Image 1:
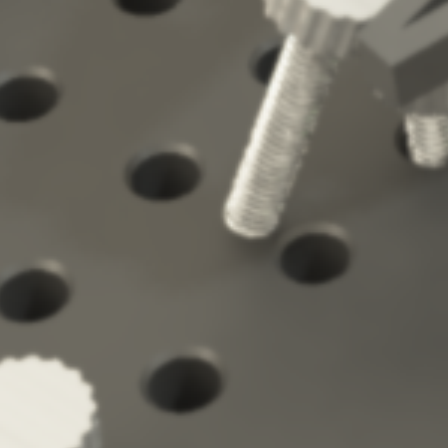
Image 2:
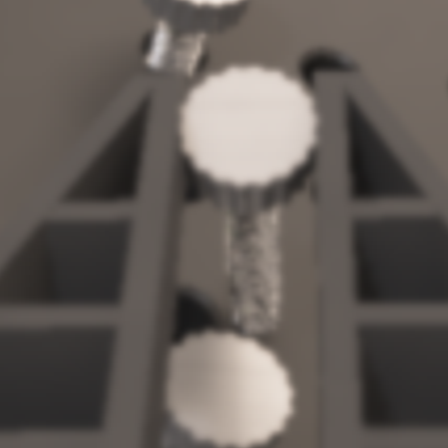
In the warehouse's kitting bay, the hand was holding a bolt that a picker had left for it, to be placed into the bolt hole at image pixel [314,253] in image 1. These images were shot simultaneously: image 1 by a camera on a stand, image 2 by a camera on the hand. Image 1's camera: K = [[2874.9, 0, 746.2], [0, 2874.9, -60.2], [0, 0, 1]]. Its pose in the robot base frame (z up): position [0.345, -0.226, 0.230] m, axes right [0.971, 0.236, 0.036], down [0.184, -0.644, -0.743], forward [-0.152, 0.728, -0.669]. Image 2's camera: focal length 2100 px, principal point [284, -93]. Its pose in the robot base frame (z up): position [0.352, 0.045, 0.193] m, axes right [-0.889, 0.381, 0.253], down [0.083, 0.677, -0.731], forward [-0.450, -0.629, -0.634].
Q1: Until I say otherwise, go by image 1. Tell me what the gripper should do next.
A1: Swing the bolt's top 18° left and 5° farther from the camera, pivoting on its lower end. Move the bolt 5.5 mm right and 4.6 mm closer to the camera. Then guide it straight in.
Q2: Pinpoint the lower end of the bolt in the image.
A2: [250, 217]
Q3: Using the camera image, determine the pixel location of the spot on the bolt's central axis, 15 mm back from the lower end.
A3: [290, 112]
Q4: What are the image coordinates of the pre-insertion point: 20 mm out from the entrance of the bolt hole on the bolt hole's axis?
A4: [299, 99]
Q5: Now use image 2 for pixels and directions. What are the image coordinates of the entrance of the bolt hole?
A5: [184, 316]
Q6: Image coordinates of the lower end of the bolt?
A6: [256, 314]
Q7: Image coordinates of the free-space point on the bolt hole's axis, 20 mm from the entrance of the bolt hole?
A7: [233, 183]
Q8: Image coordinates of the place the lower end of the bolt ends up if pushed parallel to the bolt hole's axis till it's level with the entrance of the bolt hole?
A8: [254, 319]
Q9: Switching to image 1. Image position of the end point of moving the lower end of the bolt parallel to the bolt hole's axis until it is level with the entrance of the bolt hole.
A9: [250, 224]
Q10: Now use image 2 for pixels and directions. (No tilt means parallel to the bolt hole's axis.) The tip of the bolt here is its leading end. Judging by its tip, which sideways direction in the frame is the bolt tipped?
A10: Right
